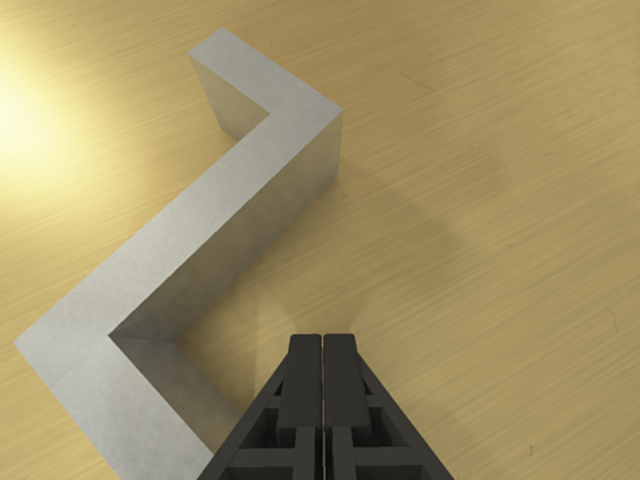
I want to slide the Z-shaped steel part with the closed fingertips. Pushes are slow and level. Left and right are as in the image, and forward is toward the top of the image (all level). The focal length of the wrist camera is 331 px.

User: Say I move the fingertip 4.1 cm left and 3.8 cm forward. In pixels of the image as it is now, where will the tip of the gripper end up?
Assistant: (189, 226)

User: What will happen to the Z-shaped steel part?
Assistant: It slides, and turns clockwise by about 20° (seen from above).
